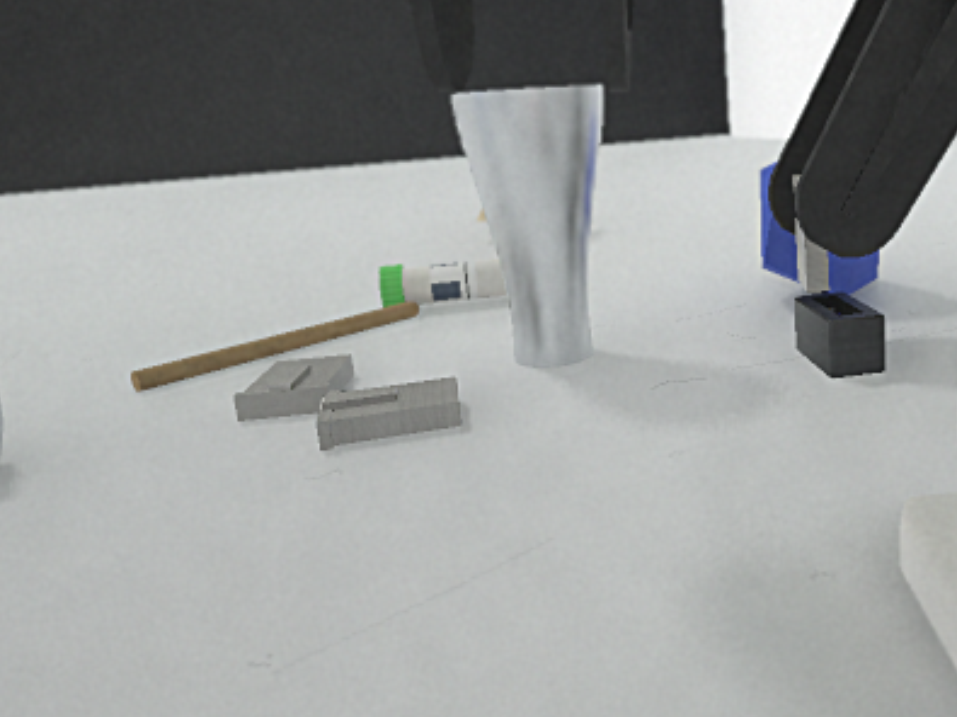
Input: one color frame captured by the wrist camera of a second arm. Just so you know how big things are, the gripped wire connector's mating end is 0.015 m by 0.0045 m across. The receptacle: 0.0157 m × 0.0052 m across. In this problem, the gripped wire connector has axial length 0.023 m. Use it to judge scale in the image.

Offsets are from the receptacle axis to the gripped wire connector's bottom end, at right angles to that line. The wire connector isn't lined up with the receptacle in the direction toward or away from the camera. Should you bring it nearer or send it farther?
Nearer

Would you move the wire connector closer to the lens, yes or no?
Yes

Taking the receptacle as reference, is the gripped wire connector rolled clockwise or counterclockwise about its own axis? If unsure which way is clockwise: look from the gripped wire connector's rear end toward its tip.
clockwise

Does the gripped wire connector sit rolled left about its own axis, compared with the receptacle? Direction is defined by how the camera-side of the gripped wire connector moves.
yes

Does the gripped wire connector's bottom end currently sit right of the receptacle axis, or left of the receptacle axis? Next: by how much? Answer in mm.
5 mm left

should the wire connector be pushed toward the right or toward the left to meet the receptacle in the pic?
toward the right

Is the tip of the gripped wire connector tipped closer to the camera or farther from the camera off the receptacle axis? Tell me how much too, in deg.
2 degrees closer

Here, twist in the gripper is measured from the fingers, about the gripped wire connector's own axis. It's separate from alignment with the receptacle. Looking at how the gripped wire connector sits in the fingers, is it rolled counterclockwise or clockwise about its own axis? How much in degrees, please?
12 degrees clockwise

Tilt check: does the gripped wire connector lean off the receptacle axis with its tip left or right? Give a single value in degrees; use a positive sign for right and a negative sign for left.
1
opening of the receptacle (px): [837, 305]
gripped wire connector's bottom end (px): [813, 286]
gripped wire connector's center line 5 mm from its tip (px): [812, 262]
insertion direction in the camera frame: [0.06, 0.97, 0.22]
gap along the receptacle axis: 2 mm
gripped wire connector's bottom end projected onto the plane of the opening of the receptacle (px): [813, 294]
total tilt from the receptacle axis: 2 degrees
